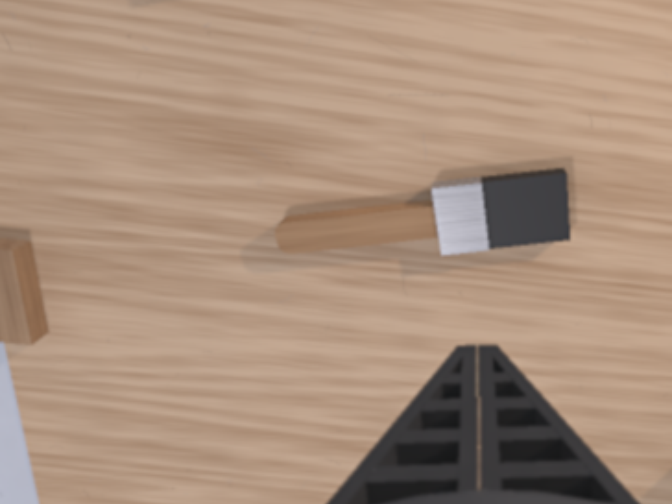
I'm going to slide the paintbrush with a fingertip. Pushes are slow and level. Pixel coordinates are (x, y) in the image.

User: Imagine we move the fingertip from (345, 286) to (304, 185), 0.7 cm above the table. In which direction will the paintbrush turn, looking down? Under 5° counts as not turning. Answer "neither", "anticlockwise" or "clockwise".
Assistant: clockwise
